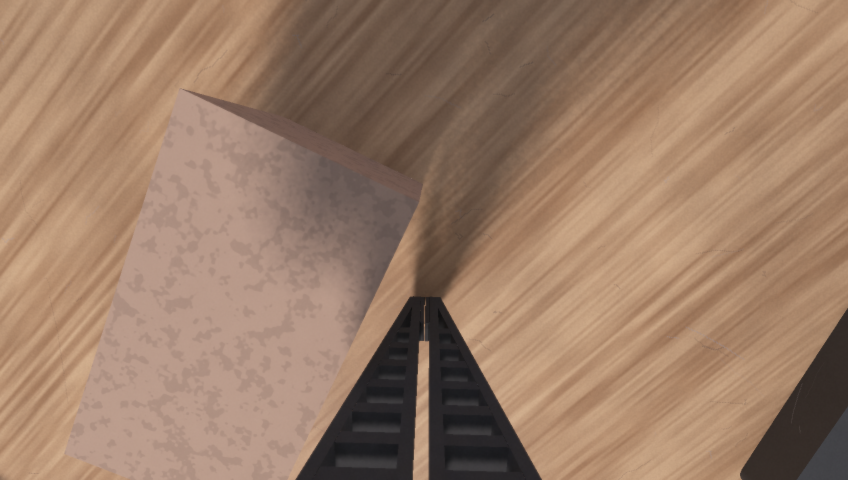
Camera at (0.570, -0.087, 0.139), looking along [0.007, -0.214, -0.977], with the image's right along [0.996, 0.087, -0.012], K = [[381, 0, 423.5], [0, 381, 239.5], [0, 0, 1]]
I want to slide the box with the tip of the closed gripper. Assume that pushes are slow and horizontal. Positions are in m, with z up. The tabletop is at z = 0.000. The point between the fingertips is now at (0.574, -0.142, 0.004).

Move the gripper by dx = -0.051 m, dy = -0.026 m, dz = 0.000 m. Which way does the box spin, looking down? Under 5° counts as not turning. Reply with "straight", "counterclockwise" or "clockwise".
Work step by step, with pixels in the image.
The push goes from (425, 305) to (288, 356).
In the image, it goes mostly left.
The center of mass is at (274, 295). Projected to the push's height, it's at (300, 272).
The push's line passes below the center of mass.
Pushing left, below the center of mass, turns it clockwise.
Answer: clockwise
